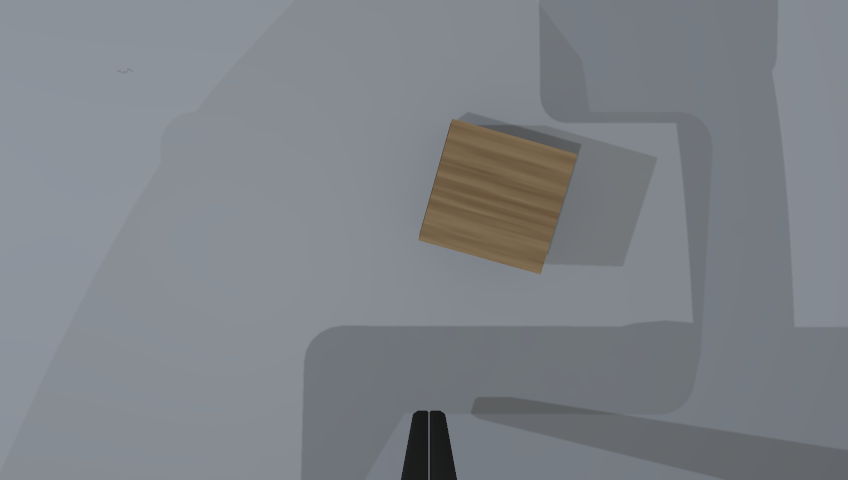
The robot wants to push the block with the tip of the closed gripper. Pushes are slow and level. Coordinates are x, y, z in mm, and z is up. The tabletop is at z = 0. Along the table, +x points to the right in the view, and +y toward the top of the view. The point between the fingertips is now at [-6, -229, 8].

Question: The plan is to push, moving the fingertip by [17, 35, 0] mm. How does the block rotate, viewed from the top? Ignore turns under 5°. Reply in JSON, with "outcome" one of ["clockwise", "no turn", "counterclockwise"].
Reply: {"outcome": "counterclockwise"}

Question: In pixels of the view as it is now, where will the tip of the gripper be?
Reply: [523, 236]

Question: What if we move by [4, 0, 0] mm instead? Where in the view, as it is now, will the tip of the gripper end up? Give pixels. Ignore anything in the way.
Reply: [450, 418]
